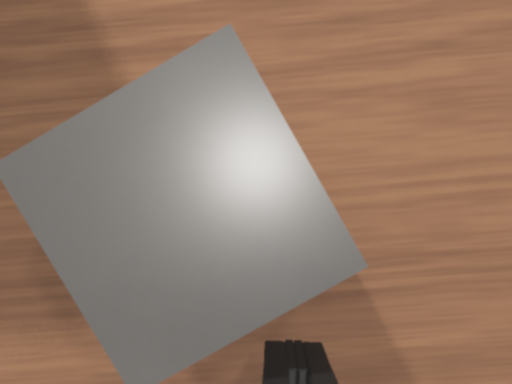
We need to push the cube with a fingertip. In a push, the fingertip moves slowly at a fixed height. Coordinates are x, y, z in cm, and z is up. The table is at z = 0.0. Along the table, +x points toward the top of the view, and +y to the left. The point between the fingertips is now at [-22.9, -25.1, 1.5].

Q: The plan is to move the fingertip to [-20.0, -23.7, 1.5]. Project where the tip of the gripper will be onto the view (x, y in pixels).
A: [245, 255]

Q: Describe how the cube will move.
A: It slides along with almost no turn.

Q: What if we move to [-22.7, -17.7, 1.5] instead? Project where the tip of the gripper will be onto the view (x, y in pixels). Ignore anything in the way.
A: [46, 342]
